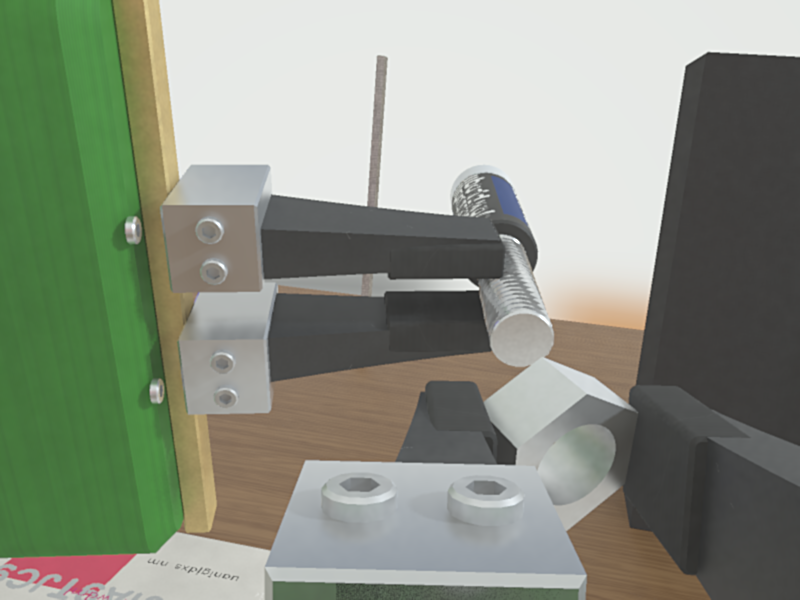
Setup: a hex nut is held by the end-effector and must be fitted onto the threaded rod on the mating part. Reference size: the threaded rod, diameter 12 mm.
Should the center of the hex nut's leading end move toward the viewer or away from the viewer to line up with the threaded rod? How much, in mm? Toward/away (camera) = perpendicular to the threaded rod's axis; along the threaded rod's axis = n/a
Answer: 4 mm away
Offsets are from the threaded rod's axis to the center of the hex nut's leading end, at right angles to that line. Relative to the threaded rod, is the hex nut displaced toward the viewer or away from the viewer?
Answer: Toward the viewer
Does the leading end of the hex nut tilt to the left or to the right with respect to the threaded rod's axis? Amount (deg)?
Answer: 23.9° left
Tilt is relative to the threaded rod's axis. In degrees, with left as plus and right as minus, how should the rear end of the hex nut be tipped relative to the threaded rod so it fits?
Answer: +23.9°
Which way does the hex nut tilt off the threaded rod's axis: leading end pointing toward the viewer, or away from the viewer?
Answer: Toward
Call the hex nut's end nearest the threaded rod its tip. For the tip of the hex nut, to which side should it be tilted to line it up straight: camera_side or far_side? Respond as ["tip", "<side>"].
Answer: ["tip", "far_side"]
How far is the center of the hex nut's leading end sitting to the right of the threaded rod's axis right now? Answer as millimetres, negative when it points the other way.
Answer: -2
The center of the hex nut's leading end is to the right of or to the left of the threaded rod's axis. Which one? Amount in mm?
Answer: 2 mm left
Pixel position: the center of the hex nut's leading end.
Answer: (532, 423)
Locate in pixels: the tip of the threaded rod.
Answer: (522, 340)
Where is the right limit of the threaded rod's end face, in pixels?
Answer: (553, 332)
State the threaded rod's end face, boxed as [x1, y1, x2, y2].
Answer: [490, 311, 554, 367]
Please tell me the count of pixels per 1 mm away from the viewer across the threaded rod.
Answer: 4.8
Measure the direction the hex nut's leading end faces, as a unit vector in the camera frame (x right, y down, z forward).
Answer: [-0.41, -0.40, 0.82]
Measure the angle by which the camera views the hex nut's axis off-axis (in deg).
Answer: 48.8
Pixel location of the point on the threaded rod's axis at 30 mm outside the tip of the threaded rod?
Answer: (550, 440)
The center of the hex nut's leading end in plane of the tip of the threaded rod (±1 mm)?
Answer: No
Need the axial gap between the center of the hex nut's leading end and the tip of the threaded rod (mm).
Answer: 31
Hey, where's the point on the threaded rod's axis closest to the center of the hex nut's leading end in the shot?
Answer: (550, 442)
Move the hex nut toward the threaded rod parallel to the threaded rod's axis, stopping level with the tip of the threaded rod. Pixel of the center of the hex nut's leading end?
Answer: (507, 324)
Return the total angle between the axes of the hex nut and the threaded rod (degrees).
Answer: 25.1
